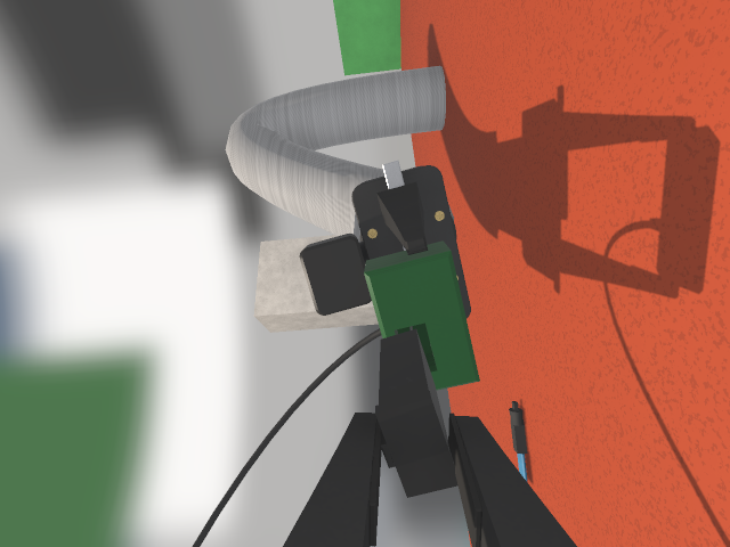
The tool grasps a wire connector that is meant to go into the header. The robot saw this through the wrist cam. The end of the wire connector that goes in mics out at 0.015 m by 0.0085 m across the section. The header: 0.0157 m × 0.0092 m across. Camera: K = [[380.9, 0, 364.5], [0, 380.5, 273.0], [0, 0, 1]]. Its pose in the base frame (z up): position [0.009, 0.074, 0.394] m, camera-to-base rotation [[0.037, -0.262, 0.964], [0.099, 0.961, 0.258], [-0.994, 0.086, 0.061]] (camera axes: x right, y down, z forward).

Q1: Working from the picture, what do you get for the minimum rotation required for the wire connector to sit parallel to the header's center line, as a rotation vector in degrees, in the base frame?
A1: [0, 0, -1]

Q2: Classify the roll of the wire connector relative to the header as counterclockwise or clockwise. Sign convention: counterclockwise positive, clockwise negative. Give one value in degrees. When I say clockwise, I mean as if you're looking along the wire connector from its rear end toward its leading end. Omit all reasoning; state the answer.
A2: 4

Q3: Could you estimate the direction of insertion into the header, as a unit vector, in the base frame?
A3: [1.00, 0.00, -0.01]

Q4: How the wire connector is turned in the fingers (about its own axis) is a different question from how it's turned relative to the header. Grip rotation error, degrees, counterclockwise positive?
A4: +18°

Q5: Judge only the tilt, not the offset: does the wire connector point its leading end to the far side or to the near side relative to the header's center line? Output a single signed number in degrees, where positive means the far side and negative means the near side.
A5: 1

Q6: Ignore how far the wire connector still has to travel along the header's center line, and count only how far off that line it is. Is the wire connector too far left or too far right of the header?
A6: left

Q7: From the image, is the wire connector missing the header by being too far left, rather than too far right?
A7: Yes

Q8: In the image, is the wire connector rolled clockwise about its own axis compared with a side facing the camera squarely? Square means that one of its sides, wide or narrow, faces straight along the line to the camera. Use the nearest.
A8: No

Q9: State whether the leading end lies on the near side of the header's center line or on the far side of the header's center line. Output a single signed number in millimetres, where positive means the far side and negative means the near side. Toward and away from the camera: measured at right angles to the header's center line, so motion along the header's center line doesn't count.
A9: -8.3

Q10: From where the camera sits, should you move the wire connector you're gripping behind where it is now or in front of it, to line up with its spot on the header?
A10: Behind

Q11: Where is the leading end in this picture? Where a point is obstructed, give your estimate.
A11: [408, 362]

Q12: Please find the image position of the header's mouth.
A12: [416, 350]

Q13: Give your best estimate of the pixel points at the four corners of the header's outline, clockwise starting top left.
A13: [394, 330], [425, 322], [437, 370], [407, 377]

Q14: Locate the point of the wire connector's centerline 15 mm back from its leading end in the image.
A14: [412, 398]

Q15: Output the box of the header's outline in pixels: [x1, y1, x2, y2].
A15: [394, 322, 437, 377]

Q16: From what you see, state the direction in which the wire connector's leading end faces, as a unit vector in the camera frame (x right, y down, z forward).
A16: [0.05, -0.24, 0.97]

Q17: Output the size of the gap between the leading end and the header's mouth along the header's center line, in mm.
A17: 21.5 mm

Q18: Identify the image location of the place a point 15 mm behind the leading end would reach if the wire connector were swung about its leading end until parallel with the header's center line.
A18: [412, 399]

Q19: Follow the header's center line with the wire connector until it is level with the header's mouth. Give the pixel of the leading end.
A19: [403, 325]

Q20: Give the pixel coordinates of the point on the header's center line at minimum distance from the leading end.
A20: [423, 392]

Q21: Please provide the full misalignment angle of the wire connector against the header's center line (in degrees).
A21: 1 deg
